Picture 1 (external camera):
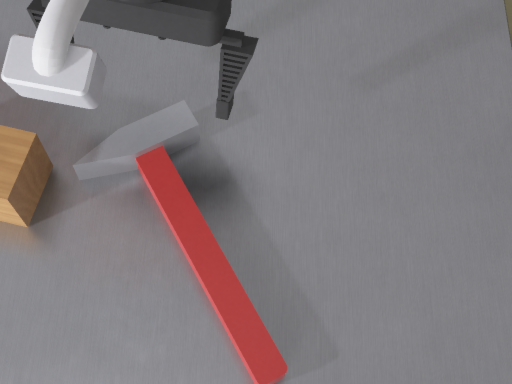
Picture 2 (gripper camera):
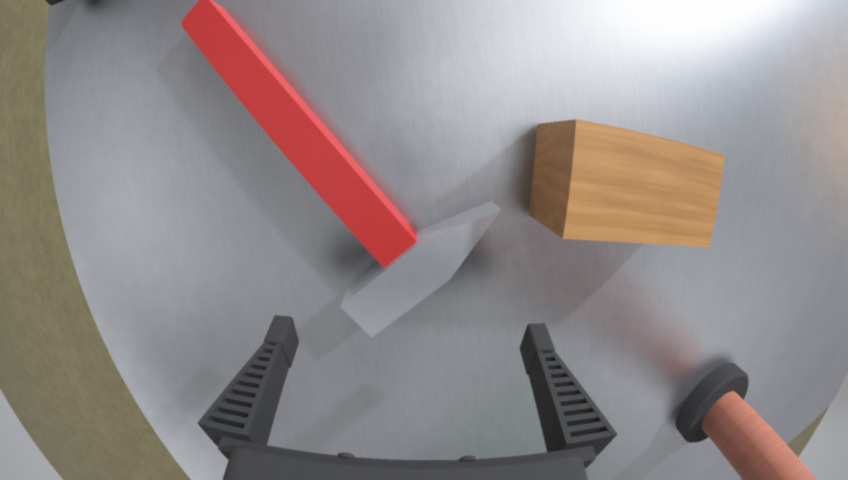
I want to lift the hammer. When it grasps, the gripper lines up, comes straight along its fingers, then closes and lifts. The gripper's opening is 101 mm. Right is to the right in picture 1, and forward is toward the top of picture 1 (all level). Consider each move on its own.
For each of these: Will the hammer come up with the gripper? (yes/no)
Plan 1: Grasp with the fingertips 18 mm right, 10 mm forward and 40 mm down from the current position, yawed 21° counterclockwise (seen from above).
no
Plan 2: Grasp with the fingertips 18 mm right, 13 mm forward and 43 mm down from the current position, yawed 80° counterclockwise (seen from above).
no
